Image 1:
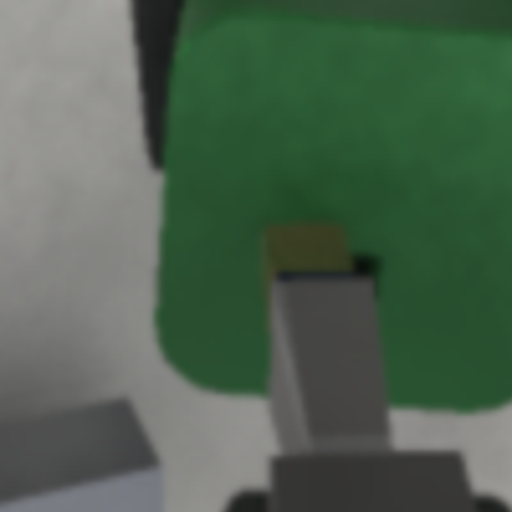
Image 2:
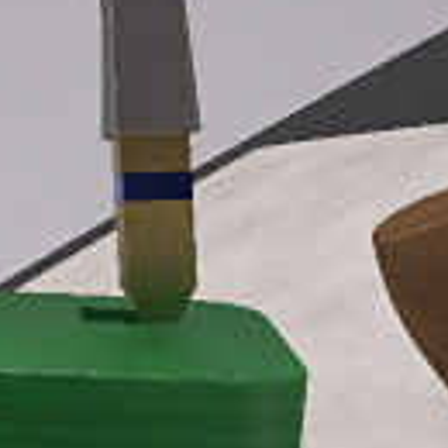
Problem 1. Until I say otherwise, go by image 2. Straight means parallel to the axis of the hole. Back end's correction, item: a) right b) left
a
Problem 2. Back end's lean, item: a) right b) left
b
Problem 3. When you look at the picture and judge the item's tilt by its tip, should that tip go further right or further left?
The tip should go further left.
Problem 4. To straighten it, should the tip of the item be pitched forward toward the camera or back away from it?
The tip should be pitched back away from the camera.
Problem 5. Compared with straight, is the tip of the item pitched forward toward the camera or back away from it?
The tip is pitched forward toward the camera.
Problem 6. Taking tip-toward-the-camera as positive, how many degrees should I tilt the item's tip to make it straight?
-7 degrees
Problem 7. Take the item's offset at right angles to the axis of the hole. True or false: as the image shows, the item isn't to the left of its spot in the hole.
True
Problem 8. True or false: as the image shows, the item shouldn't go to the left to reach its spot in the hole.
False
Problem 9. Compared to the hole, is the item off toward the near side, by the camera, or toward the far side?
Toward the near side, 3.8 mm.
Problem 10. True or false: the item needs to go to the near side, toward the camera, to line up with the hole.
False
